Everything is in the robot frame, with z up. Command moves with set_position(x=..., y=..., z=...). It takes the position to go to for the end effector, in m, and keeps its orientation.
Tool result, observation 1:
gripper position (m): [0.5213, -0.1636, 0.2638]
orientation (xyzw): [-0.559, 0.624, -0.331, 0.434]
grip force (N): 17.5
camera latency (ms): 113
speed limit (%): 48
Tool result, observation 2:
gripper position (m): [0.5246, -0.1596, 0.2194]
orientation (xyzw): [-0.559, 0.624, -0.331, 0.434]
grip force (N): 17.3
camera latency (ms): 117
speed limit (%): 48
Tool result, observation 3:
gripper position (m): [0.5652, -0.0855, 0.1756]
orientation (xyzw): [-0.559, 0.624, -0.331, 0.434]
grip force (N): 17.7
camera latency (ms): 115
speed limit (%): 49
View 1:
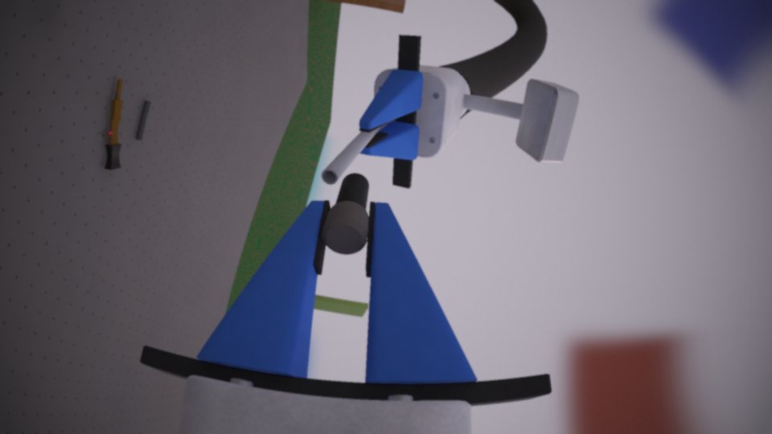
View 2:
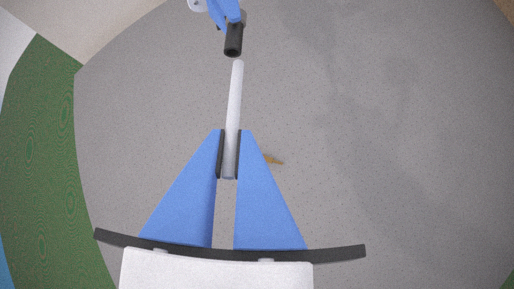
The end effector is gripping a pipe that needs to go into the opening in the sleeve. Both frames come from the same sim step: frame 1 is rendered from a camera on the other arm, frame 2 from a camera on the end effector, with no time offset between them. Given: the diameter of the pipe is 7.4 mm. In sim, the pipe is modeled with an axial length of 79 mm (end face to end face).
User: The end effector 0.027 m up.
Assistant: set_position(x=0.5652, y=-0.0855, z=0.2026)

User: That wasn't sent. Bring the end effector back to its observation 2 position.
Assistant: set_position(x=0.5246, y=-0.1596, z=0.2194)
